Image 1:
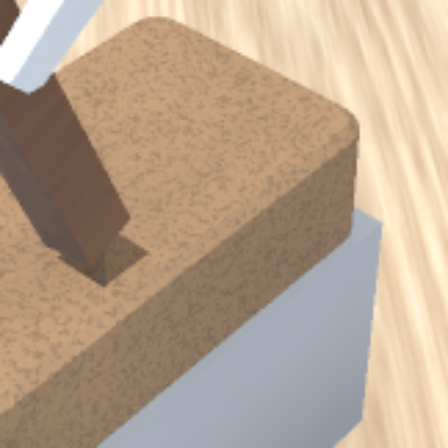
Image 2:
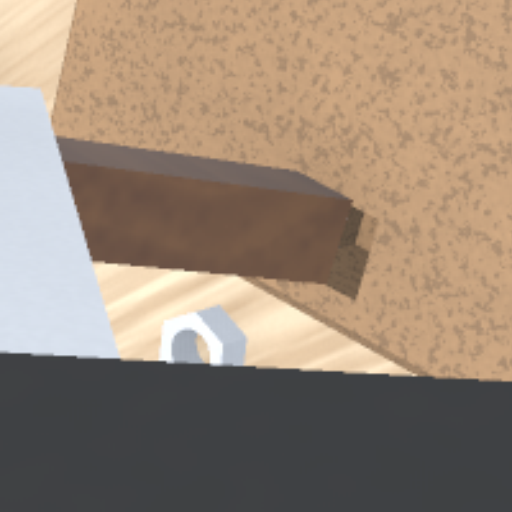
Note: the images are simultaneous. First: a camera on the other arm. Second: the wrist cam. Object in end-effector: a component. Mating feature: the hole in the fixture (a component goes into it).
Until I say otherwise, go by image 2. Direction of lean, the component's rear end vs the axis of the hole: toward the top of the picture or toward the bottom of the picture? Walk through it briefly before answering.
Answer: Tip at (314, 227)
20 mm back along its center line: (162, 208)
If it were straight, that would be at (194, 257)
The difference has a component of 55.9 px toward the top of the picture
At about 10.41 px/mm, that's 55.9 / 10.41 = 5.4 mm
Its rear end leans asin(5.4 / 20) = 16° that way, so its tip points toward the bottom of the picture
Final answer: Up
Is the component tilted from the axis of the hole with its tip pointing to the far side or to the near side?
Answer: Near side
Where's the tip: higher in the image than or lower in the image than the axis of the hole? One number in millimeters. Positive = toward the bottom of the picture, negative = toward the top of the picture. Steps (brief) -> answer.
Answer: Tip at (314, 227), hole at (330, 242)
Gap along the axis ≈ 3.1 mm
Pushed straight in, it lands at (331, 222)
Its miss has a component of 18.4 px toward the top of the picture
Scale that way ≈ 9.57 px/mm
Offset = 18.4 / 9.57 = 1.9 mm
Final answer: -1.9
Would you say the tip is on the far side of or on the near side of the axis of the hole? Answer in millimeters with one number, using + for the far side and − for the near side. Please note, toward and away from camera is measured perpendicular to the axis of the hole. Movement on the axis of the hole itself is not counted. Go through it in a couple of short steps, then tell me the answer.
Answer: Image 2: tip at (314, 227), hole at (330, 242)
Image 1: tip at (88, 234), hole at (102, 254)
Let g be the gap along the axis, d the offset away from image 2's camera, and s the offset downward in image 2
s ≈ -1.9 mm
In image 2 it looks 1.1 mm out along the axis: 0.58 g + 0.81 d + 0.01 s = 1.1
In image 1 it looks 3.0 mm out along the axis: 0.73 g - 0.67 d - 0.13 s = 3.0
Solving: g = 3.0 mm, d = -0.8 mm
Final answer: -0.8
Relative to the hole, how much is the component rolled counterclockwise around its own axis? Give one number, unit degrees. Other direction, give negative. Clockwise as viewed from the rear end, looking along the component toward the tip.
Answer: 4
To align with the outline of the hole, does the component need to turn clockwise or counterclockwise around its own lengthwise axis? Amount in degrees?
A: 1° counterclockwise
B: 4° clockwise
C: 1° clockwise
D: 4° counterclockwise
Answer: B
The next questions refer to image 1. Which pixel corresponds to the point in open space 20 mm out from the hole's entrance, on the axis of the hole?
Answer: (94, 145)
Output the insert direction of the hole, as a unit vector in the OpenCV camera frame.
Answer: [0.01, 0.61, 0.79]
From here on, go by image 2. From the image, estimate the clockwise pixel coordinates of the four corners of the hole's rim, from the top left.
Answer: (306, 183), (379, 219), (355, 301), (284, 263)
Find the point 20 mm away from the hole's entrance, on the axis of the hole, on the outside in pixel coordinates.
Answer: (213, 273)
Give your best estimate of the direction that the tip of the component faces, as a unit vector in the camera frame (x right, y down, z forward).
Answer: [0.84, 0.13, 0.52]
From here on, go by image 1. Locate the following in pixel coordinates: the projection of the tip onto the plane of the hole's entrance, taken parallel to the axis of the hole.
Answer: (90, 250)
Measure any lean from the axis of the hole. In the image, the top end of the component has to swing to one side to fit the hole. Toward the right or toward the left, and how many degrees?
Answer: Toward the right, 17°
